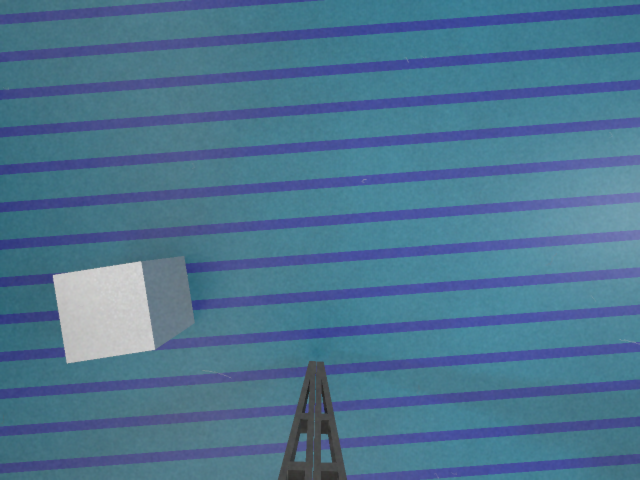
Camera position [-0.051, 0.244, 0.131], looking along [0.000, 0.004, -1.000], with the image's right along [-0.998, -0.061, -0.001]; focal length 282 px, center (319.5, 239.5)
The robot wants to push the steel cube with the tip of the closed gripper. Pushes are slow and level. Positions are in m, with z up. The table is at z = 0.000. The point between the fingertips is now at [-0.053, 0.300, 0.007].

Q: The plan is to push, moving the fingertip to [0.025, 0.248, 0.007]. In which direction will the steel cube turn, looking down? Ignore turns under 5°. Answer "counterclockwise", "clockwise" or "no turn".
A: counterclockwise

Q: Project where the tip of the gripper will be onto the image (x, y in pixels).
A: [146, 239]

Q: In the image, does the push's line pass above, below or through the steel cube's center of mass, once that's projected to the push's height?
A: Above it
